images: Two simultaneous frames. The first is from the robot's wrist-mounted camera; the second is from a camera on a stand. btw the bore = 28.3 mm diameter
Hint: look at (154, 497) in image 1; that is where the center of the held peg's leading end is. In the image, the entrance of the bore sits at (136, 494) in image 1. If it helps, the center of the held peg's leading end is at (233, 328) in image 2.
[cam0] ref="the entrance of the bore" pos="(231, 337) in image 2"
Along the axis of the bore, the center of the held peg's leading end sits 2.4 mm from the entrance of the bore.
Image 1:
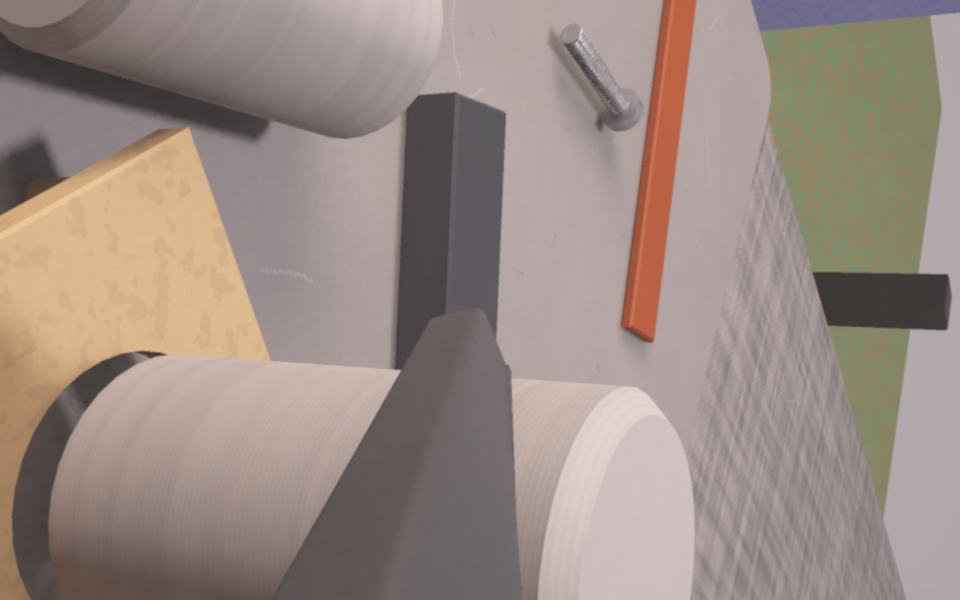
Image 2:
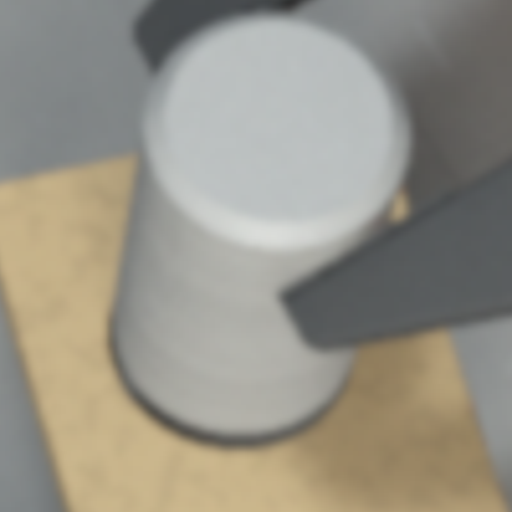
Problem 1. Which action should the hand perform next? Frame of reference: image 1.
It's lined up and straight, so push it straight in.
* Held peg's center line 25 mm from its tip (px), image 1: (365, 531)
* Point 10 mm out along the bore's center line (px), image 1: (212, 507)
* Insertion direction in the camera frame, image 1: [-0.87, -0.03, 0.50]
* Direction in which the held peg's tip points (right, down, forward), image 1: [-0.87, -0.03, 0.49]
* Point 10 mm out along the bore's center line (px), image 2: (240, 299)
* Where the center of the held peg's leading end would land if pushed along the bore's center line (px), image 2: (231, 337)
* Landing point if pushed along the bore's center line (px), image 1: (136, 494)
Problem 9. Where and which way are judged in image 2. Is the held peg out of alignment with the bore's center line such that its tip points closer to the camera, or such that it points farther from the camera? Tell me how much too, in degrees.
0 degrees
